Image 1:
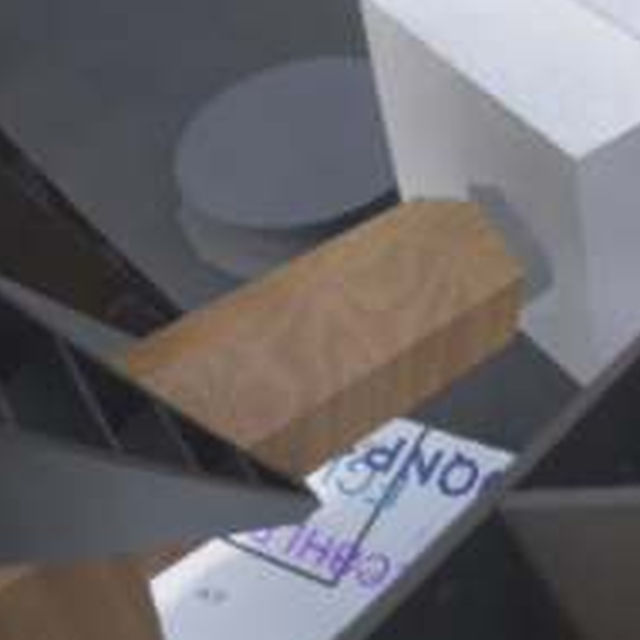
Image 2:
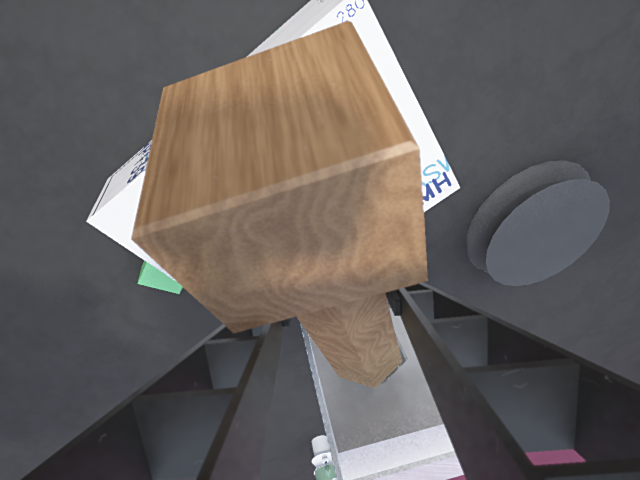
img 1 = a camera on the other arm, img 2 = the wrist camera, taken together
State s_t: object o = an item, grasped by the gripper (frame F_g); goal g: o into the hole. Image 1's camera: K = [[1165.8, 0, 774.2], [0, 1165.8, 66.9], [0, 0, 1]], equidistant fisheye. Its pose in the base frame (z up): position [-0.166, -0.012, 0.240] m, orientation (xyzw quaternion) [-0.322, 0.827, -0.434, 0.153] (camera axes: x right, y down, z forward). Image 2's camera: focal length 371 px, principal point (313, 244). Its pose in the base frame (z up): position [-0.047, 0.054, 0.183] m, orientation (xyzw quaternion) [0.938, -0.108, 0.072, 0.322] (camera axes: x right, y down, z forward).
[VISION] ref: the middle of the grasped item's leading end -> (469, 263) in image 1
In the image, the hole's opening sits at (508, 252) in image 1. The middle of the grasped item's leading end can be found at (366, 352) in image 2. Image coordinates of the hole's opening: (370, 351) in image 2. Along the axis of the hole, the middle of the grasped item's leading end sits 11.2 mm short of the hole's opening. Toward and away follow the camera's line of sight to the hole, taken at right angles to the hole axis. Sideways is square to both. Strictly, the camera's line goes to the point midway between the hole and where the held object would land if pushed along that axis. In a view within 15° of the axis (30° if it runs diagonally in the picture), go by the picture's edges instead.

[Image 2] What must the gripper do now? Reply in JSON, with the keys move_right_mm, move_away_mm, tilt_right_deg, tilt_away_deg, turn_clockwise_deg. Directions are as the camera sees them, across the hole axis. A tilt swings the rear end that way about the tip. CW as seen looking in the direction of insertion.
{"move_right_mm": 2.0, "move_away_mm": 8.5, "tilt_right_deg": 8, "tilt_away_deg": 15, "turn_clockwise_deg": -6}
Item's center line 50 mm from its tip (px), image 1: (262, 387)
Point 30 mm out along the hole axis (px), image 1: (383, 326)
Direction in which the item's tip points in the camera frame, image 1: [0.51, -0.30, 0.80]
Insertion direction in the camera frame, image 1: [0.70, -0.40, 0.60]
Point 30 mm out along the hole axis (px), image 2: (369, 310)
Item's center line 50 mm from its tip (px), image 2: (343, 301)
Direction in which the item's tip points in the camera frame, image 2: [0.27, 0.58, 0.77]
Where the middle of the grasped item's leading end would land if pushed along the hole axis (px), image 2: (367, 367)
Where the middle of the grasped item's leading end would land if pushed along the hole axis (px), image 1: (517, 236)
